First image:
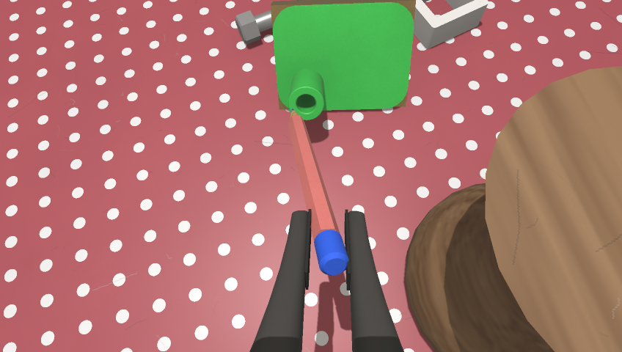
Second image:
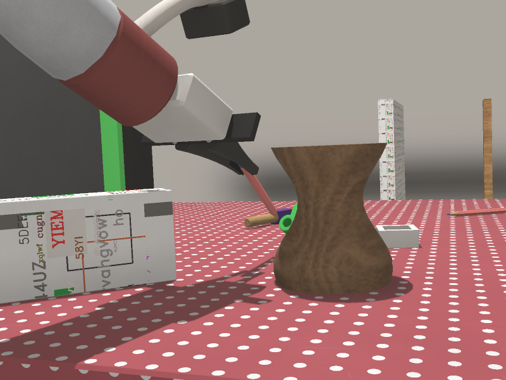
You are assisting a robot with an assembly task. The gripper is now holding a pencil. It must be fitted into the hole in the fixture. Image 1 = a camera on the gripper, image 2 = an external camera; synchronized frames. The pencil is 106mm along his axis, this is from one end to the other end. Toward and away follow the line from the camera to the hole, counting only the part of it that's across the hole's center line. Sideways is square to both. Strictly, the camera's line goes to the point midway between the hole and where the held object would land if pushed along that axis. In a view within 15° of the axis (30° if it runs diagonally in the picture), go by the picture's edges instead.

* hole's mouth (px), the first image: [306, 104]
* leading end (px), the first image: [292, 109]
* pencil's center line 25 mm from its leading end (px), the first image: [298, 130]
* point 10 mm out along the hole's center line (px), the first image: [305, 112]
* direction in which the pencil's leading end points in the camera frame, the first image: [-0.14, -0.50, 0.85]
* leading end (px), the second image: [278, 219]
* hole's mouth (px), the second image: [286, 222]
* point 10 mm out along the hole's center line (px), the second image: [282, 217]
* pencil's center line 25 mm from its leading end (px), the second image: [270, 207]
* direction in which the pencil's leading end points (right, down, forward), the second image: [0.34, 0.52, 0.78]
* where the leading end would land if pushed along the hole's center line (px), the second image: [281, 222]
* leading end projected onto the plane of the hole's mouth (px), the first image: [293, 105]
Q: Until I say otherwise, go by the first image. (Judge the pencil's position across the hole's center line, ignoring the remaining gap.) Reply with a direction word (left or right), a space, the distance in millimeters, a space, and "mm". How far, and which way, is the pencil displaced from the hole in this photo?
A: left 6 mm
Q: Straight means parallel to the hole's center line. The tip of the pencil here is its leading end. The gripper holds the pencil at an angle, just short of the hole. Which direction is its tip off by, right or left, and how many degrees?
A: Left, 9 degrees
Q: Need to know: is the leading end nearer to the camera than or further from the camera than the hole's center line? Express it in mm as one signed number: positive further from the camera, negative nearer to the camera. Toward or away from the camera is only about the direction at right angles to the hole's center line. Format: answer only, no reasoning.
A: 1
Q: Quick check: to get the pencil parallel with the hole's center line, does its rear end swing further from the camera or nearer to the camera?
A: further
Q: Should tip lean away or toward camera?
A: toward
